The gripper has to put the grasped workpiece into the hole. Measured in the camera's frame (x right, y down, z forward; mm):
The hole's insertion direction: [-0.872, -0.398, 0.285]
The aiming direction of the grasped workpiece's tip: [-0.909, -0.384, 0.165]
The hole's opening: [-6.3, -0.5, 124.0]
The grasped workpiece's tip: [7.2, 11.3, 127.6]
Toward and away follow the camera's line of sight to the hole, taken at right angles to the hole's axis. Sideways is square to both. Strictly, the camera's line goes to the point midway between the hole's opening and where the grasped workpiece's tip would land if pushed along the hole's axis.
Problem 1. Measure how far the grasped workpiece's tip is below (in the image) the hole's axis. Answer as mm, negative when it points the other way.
4.8
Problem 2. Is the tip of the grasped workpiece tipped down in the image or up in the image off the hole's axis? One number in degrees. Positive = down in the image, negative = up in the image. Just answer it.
2
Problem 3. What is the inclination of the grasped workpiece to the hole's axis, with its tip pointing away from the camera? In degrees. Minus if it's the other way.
-7
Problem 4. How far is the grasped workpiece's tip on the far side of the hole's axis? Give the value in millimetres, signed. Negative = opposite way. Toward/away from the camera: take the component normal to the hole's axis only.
8.6
